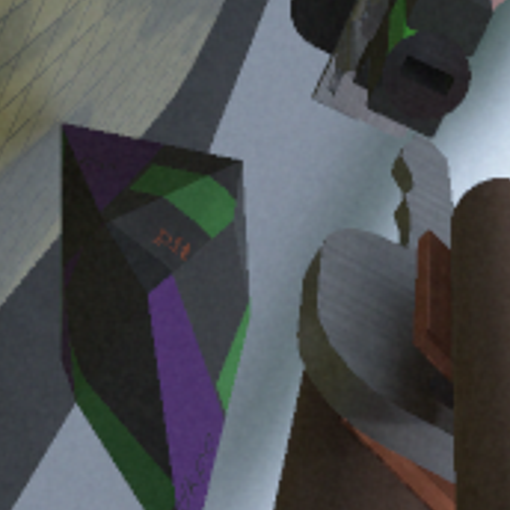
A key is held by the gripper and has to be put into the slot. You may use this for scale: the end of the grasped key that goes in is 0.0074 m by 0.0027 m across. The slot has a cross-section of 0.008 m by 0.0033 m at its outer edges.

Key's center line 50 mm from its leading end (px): (435, 371)
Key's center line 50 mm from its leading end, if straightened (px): (420, 328)
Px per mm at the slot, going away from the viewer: 6.6
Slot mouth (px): (426, 75)
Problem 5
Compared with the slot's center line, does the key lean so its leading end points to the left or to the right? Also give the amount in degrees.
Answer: Left, 1°
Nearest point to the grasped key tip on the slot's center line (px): (428, 117)
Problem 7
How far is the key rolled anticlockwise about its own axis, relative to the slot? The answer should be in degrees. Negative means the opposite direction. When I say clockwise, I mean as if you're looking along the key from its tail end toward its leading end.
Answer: -5
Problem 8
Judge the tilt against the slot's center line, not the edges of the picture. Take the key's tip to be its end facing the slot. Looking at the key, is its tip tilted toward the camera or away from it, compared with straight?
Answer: toward
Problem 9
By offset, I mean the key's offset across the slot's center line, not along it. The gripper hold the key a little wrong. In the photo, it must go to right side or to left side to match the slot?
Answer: Right side
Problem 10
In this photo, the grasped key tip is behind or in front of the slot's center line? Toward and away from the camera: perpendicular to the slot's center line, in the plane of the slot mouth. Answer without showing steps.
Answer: Behind
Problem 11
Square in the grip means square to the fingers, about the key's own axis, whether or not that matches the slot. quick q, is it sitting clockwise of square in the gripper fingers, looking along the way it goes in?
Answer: no
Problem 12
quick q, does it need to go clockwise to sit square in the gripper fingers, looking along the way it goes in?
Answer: yes
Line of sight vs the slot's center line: 16°
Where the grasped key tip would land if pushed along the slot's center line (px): (417, 100)
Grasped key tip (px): (417, 144)
